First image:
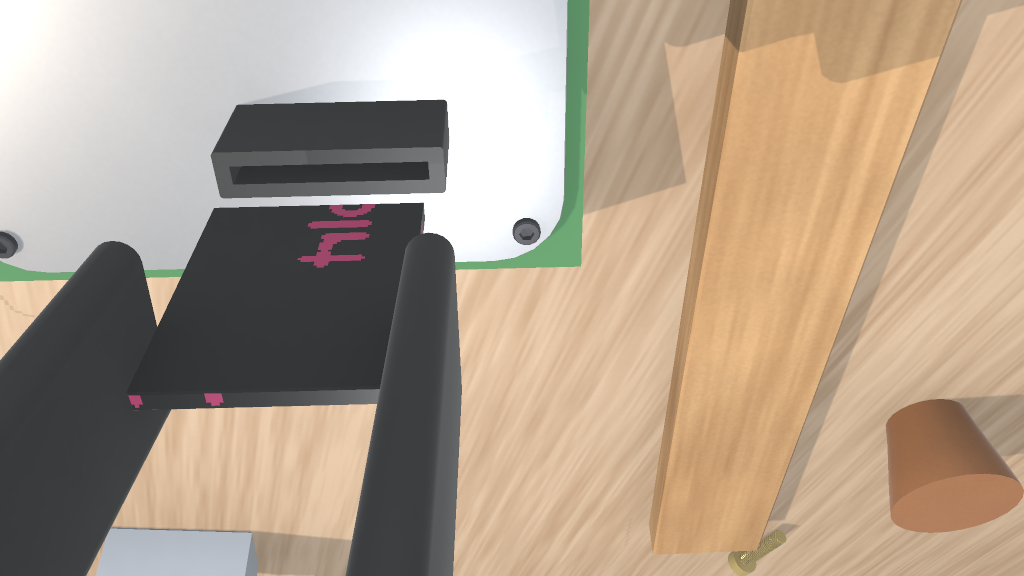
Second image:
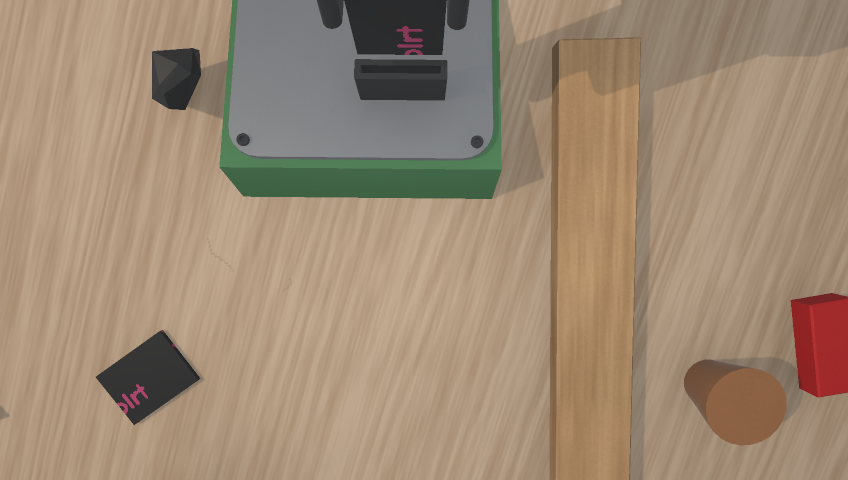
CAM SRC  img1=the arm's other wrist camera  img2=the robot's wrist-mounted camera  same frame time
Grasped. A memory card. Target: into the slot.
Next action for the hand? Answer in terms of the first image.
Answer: It's lined up and straight, so push it straight in.
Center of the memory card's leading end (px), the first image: (320, 212)
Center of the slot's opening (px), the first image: (330, 173)
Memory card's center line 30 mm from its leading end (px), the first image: (270, 384)
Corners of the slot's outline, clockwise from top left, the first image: (229, 166), (428, 161), (429, 179), (232, 184)
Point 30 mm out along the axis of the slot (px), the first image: (287, 321)
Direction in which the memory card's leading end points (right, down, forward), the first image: [-0.02, -0.58, 0.82]
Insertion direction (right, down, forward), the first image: [-0.02, -0.58, 0.81]
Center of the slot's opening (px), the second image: (400, 69)
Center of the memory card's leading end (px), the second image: (400, 51)
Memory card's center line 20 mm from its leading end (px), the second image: (396, 3)
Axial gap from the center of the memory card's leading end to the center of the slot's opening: 9 mm
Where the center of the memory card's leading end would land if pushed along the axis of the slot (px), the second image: (401, 69)
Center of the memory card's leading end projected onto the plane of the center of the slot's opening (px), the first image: (331, 173)
